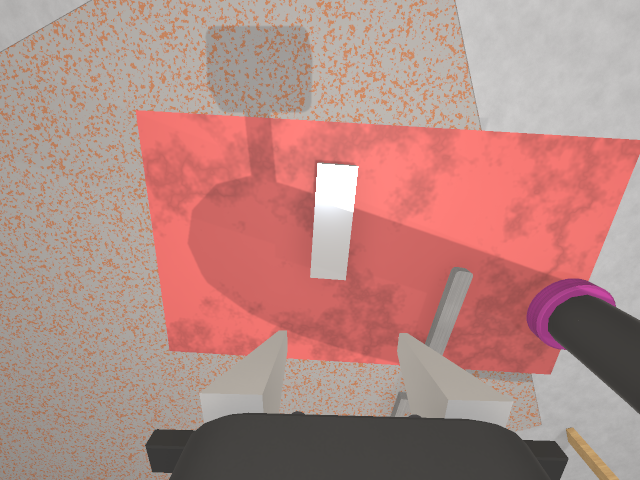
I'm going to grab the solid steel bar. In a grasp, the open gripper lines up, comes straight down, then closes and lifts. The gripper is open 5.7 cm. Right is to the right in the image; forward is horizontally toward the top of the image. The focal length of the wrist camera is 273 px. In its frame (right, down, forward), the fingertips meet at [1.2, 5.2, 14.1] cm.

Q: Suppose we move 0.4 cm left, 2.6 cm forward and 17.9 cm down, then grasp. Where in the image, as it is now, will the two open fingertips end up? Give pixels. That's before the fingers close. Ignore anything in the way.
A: [304, 214] and [356, 214]

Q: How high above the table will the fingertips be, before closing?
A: 0.7 cm

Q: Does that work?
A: Yes
